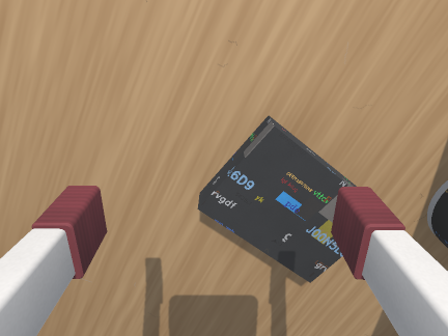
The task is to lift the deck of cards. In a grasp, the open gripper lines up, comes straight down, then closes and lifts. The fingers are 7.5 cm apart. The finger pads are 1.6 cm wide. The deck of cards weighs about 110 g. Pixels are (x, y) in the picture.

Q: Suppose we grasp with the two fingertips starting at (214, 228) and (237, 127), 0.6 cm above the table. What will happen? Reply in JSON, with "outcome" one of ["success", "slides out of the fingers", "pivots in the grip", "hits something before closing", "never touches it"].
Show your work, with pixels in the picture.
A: Way in: clear.
The fingers overlap it by 1.4 cm from their tips.
They meet a corner or a slope.
That's too steep for friction to hold.
Answer: {"outcome": "slides out of the fingers"}
